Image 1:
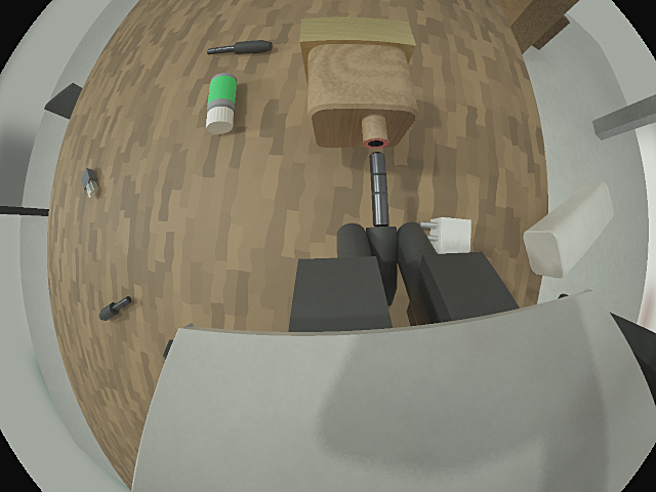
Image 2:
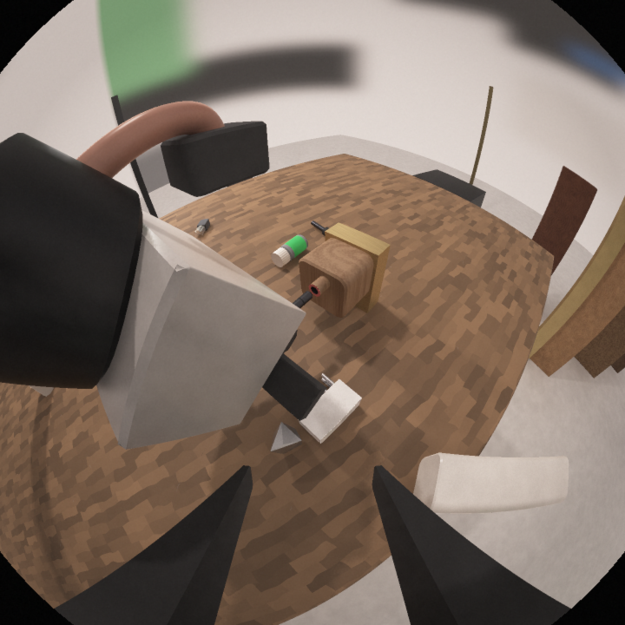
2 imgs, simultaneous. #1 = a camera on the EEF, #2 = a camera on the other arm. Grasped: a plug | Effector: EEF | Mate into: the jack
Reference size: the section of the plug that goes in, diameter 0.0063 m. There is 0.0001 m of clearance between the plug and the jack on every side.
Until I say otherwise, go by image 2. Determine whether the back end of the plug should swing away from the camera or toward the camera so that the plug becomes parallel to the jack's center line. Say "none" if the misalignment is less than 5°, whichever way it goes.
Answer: none
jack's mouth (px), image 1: [375, 143]
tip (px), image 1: [376, 153]
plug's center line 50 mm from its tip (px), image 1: [382, 278]
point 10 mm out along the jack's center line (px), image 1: [377, 166]
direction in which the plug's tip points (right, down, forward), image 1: [-0.03, -1.00, -0.05]
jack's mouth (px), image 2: [314, 290]
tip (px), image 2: [310, 293]
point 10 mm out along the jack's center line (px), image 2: [304, 298]
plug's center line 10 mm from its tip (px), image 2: [300, 302]
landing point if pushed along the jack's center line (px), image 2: [314, 290]
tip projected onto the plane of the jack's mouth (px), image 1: [375, 143]
